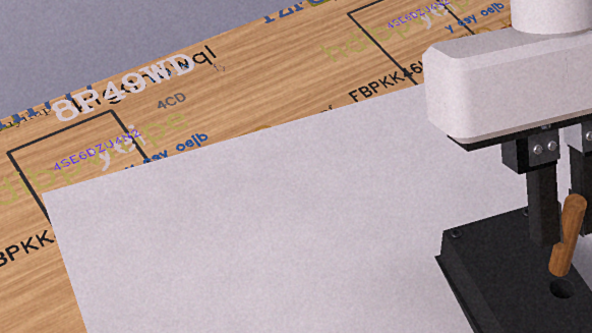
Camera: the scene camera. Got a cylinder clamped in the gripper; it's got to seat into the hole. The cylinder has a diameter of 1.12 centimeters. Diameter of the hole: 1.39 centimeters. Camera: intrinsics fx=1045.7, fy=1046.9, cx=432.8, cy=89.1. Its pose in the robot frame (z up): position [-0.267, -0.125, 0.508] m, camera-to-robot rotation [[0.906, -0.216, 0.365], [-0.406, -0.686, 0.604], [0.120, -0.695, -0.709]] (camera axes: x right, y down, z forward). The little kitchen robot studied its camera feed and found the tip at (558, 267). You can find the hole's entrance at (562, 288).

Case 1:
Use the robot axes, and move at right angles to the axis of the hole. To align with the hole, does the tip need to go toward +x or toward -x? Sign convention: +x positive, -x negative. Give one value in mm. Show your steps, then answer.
Move to the right ≈ 4.2 mm, along [0.76, -0.64, 0.07]
Move away from the viewer ≈ 2.5 mm, along [0.64, 0.76, -0.08]
x: 4.2 × 0.76 + 2.5 × 0.64 = 4.8 mm
Answer: 4.8
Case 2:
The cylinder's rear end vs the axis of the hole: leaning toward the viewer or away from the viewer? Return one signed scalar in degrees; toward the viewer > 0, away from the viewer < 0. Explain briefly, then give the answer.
Tip at (558, 267)
50 mm back along its center line: (573, 212)
If it were straight, that would be at (573, 203)
The difference has a component of 8.7 px toward the viewer
At about 1.4 px/mm, that's 8.7 / 1.4 = 6.2 mm
Its rear end leans asin(6.2 / 50) = 7° that way, so its tip points away from the viewer
Answer: 7
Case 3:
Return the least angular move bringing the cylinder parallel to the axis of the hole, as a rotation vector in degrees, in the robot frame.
[-6, 4, 0]
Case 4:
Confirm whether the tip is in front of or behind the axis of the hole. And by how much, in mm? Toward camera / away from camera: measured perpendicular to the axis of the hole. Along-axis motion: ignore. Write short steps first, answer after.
Tip at (558, 267), hole at (562, 288)
Gap along the axis ≈ 18.5 mm
Pushed straight in, it lands at (553, 289)
Its miss has a component of 3.4 px toward the viewer
Scale that way ≈ 1.39 px/mm
Offset = 3.4 / 1.39 = 2.4 mm
Answer: 2.4 mm in front
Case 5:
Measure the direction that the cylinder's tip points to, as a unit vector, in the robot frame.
[0.07, 0.00, -1.00]
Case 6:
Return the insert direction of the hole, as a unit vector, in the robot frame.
[0.00, -0.11, -0.99]
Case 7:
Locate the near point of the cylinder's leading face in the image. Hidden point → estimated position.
(556, 276)
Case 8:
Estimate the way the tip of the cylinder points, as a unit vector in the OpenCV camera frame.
[-0.06, 0.68, 0.73]
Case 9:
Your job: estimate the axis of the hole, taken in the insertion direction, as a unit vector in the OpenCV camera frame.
[-0.07, 0.77, 0.64]
